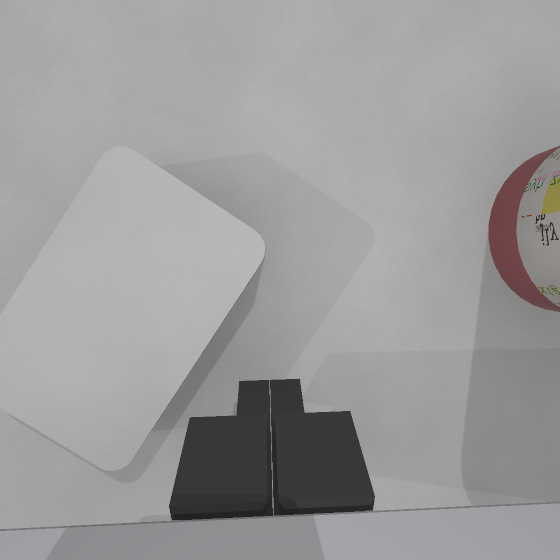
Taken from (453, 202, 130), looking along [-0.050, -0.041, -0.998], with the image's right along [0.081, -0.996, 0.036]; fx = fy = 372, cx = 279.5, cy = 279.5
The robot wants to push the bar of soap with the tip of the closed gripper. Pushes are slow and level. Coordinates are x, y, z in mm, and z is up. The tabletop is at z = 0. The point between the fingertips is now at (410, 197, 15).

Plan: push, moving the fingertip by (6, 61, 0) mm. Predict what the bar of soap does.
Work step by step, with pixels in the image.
The push goes from (270, 397) to (74, 365).
In the image, it goes mostly left.
The center of mass is at (131, 306).
The push's line passes below the center of mass.
Pushing left, below the center of mass, turns it clockwise.
Answer: It slides, and turns clockwise by about 40° (seen from above).
